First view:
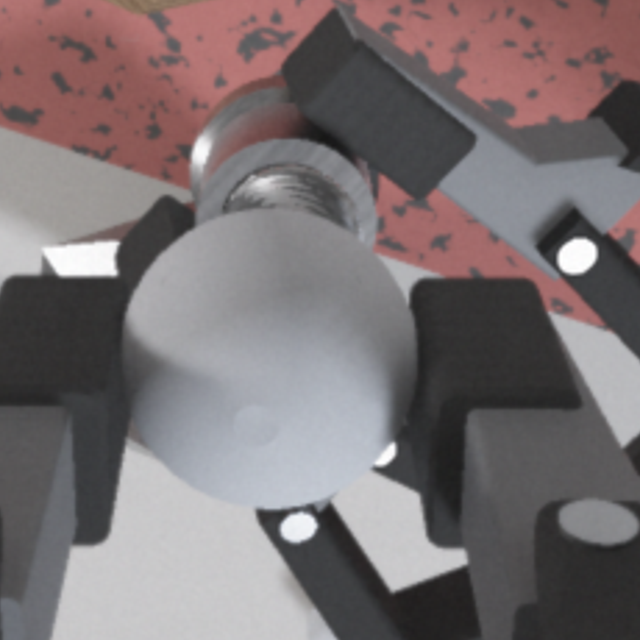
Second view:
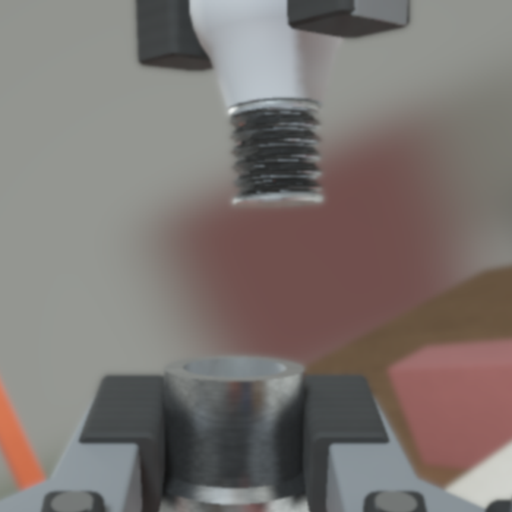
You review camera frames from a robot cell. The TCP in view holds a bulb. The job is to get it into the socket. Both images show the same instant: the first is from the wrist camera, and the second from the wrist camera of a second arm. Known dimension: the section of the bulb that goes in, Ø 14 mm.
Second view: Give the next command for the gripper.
Swing the bulb's back end 3 degrees to the right and 3 degrees toward the viewer, pivoting on its leading end. Shift the bulb 6.2 mm to the left and 5.3 mm toward the viewer. Then guide it straight in.
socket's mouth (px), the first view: (286, 225)
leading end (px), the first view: (291, 230)
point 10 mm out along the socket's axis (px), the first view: (287, 257)
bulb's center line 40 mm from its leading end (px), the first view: (257, 421)
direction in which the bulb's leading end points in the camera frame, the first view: [0.09, -0.34, 0.94]
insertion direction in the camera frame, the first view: [0.01, -0.34, 0.94]
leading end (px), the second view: (278, 204)
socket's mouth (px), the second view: (234, 367)
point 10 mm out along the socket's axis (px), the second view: (234, 299)
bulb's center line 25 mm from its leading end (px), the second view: (272, 29)
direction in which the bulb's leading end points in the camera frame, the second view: [0.04, 0.99, 0.10]
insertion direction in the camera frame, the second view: [-0.01, 0.99, 0.16]
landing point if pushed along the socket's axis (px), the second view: (275, 361)
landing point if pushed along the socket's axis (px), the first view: (289, 157)
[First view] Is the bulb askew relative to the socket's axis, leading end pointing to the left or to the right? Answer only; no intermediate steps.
right
